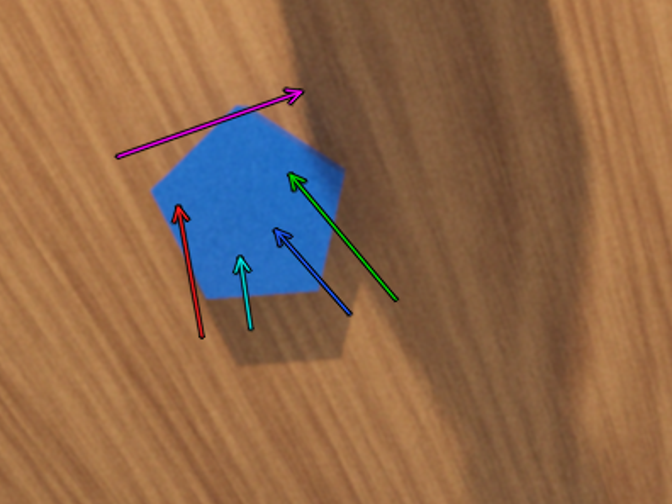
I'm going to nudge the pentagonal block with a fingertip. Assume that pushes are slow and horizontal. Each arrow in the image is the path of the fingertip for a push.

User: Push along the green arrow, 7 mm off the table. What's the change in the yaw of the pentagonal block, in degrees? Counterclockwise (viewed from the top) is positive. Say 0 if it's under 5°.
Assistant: 25
